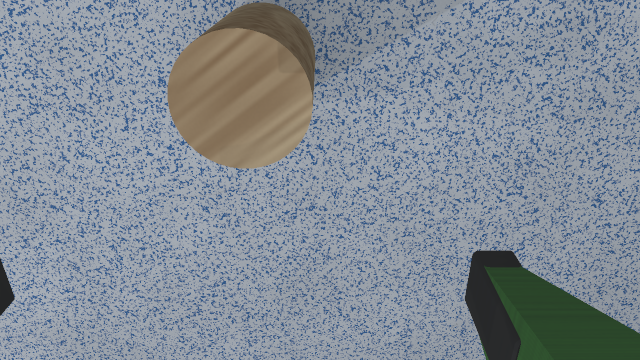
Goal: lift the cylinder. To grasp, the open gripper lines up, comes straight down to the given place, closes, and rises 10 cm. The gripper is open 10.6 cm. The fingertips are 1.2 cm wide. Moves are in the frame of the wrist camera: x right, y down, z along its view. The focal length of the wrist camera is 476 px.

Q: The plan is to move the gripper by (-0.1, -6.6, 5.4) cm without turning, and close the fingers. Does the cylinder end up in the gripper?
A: Yes

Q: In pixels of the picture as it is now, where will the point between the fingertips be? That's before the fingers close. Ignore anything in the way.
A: (262, 52)

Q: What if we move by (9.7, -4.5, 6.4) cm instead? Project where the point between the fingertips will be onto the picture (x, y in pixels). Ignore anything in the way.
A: (534, 116)

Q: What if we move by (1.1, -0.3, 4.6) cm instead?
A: (294, 236)

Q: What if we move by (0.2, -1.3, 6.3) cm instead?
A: (273, 205)

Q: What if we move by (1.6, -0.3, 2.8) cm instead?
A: (308, 246)
